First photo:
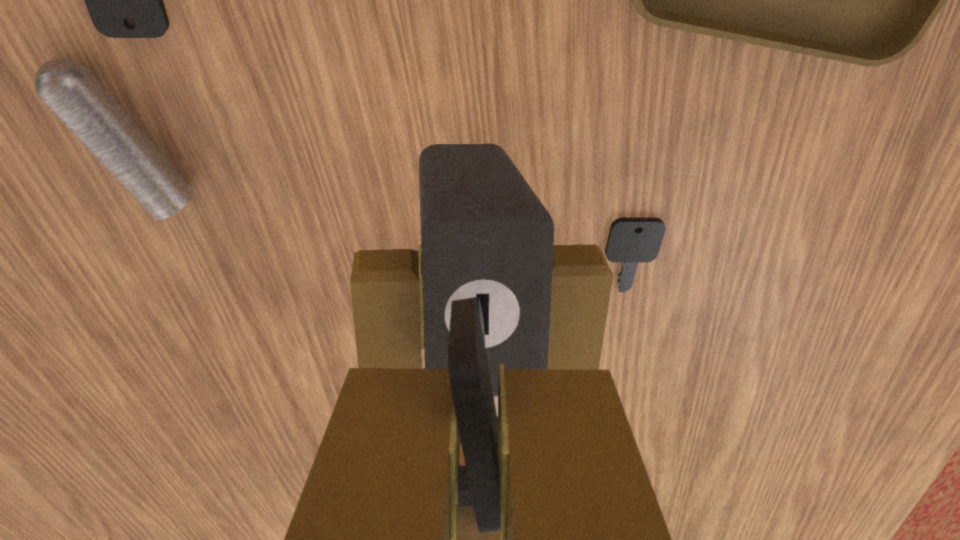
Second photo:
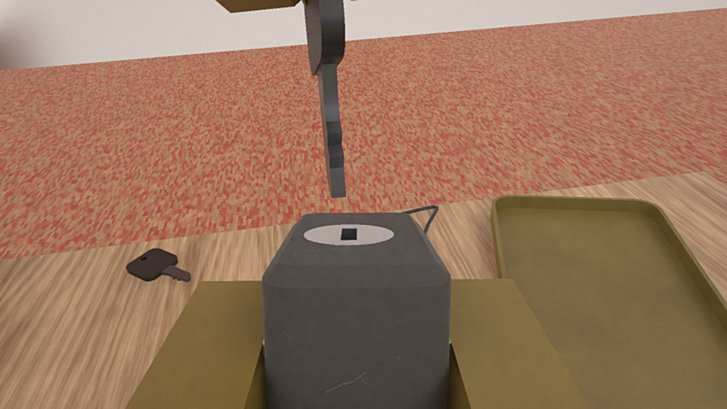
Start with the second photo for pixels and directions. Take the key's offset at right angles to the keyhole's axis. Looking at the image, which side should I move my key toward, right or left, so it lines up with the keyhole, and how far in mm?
Right, 1.7 mm
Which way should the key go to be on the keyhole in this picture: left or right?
right
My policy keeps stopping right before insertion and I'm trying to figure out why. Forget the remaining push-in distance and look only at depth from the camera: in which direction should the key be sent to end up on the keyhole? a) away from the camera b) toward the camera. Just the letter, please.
b
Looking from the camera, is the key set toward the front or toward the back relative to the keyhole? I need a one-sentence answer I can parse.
It is set toward the back.
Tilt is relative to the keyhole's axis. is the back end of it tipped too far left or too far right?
left
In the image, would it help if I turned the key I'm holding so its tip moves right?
No
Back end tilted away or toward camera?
away
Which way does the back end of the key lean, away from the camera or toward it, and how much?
Away from the camera, 3 degrees.
